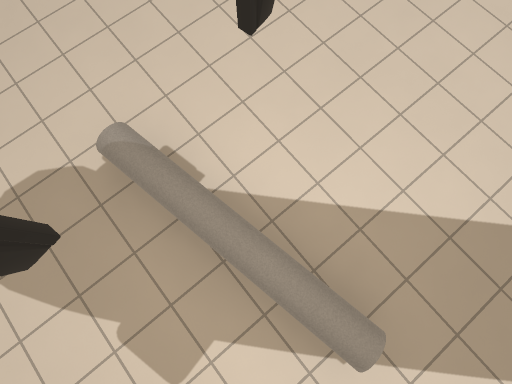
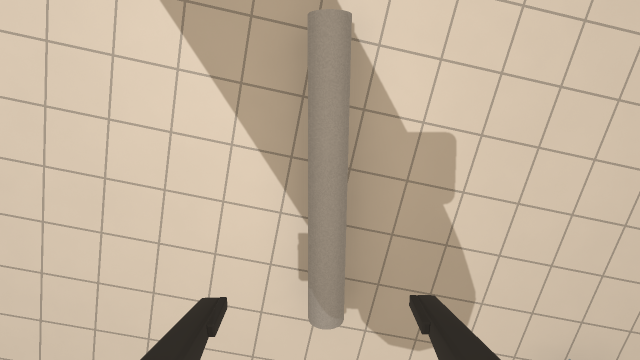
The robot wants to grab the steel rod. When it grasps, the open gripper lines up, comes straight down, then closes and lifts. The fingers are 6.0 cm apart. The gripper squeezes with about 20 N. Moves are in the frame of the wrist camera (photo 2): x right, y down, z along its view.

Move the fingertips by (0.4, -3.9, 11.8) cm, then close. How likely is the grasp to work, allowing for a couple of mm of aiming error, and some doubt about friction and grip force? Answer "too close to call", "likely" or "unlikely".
likely

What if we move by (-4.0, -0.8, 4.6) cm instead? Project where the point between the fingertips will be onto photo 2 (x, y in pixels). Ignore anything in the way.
(233, 247)

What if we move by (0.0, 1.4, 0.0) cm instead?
(318, 341)

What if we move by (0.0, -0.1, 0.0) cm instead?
(318, 297)

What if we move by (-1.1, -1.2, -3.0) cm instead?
(272, 294)
